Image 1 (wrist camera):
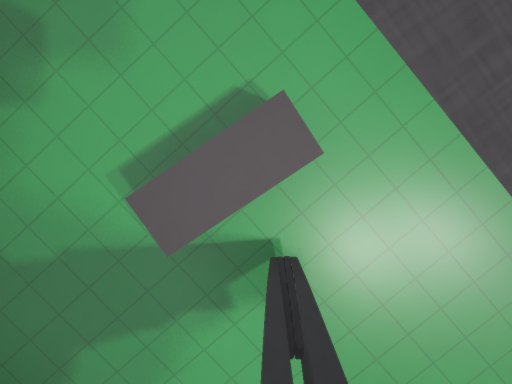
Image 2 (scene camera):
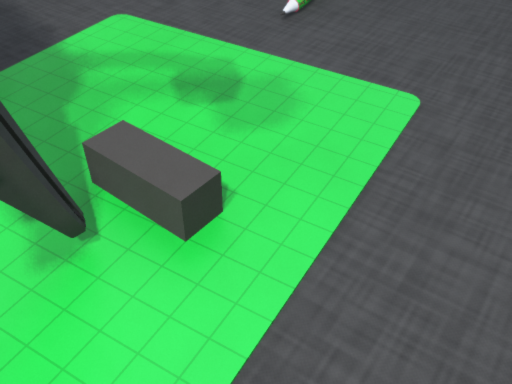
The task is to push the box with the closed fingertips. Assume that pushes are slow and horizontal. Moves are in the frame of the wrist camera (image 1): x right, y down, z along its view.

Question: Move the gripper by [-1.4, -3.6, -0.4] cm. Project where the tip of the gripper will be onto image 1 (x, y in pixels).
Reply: [246, 167]

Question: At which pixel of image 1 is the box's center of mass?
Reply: [227, 174]

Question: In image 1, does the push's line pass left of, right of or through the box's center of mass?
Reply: Right of it

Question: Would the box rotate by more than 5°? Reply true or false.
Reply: true

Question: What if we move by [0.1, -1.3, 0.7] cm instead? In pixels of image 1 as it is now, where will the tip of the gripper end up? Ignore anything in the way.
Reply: [284, 225]
